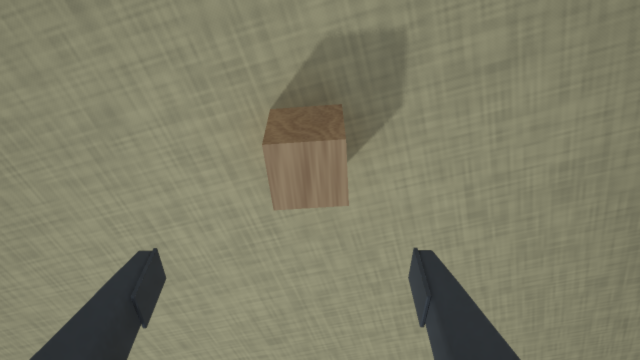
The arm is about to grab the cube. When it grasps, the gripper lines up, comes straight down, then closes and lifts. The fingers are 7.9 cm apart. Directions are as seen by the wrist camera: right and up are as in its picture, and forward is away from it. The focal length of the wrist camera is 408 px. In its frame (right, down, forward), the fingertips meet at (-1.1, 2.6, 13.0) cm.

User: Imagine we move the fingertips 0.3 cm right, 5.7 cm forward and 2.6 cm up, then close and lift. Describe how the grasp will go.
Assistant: The fingers miss it, and close on air.

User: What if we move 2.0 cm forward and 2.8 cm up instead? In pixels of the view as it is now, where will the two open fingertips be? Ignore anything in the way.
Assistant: (183, 174) and (398, 174)

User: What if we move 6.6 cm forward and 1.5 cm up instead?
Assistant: (215, 203) and (380, 203)

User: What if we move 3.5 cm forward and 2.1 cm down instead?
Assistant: (196, 298) and (391, 297)
